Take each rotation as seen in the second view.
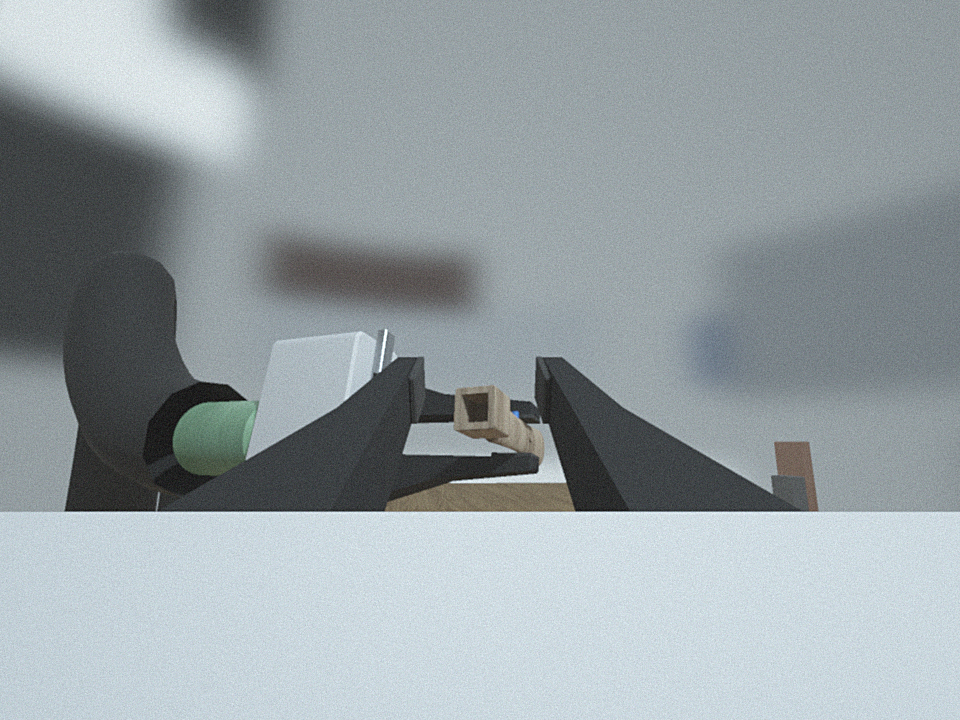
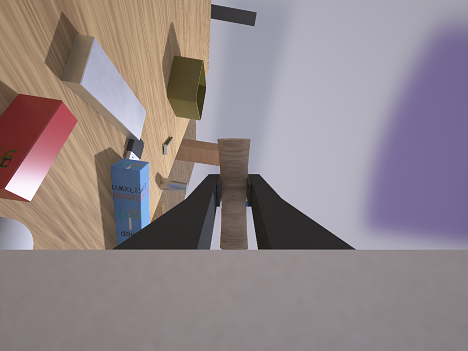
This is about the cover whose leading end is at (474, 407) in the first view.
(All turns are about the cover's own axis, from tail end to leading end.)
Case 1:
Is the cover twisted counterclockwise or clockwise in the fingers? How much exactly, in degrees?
2 degrees clockwise
